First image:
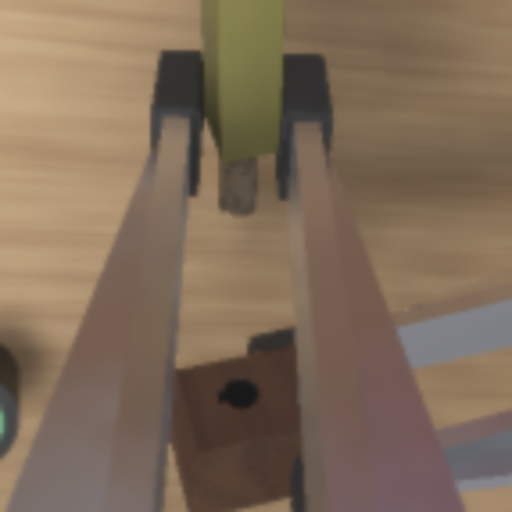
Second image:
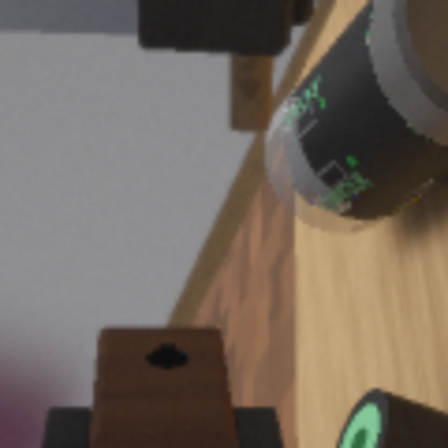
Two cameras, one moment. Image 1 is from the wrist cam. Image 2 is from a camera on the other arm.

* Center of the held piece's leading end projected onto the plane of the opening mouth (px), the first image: [233, 347]
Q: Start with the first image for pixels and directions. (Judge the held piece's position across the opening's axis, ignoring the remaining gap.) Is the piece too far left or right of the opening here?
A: left
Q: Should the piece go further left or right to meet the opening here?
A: right
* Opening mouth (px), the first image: [240, 392]
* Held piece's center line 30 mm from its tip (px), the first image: [240, 56]
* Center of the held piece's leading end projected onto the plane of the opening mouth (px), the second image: [235, 362]
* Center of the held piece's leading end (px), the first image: [240, 206]
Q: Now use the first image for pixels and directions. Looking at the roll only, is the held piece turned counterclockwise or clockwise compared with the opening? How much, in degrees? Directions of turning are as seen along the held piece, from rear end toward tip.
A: Clockwise, 1°
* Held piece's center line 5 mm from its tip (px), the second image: [251, 86]
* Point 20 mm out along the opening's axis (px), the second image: [169, 232]
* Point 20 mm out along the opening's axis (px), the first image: [245, 315]
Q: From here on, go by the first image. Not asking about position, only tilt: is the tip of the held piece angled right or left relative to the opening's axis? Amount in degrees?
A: Right, 2°
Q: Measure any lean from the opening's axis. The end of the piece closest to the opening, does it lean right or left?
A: It leans right.
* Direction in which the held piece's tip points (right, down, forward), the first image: [0.01, 0.82, 0.57]
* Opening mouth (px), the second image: [168, 357]
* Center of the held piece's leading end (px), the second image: [249, 127]
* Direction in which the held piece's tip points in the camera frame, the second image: [0.03, 0.85, 0.52]
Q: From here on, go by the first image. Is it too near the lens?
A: No
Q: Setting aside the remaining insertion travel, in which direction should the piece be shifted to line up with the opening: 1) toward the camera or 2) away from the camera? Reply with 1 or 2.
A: 1
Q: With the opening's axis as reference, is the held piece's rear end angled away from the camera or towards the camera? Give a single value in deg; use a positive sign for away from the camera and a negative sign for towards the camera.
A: -2
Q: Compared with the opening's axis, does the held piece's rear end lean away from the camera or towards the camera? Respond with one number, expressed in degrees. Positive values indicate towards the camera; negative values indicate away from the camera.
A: 2
